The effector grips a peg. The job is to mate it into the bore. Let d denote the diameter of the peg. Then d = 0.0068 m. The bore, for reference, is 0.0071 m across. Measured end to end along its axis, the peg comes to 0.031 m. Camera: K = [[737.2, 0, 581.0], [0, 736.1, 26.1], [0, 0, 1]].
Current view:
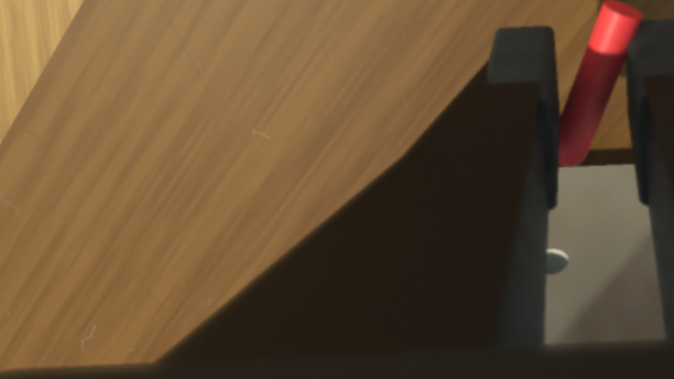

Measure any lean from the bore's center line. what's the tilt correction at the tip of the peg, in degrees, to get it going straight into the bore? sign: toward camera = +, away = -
+3°
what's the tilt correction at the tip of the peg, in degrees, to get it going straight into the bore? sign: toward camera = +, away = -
+3°
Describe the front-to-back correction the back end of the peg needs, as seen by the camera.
Leaning away from the camera
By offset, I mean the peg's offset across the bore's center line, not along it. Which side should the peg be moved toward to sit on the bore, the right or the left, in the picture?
left
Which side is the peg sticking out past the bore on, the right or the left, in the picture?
right
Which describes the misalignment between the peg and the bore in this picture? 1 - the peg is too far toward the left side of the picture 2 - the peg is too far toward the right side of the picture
2
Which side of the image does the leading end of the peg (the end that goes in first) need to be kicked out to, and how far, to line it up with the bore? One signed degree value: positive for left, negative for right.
-22°
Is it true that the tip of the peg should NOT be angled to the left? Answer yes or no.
yes
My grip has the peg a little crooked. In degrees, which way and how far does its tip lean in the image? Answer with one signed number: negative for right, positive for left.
22°
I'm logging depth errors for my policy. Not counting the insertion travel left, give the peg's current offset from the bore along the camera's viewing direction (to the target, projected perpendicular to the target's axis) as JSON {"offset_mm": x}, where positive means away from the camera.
{"offset_mm": 7.1}
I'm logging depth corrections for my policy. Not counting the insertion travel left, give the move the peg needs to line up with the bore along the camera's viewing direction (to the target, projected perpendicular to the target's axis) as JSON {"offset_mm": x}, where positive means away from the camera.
{"offset_mm": -7.1}
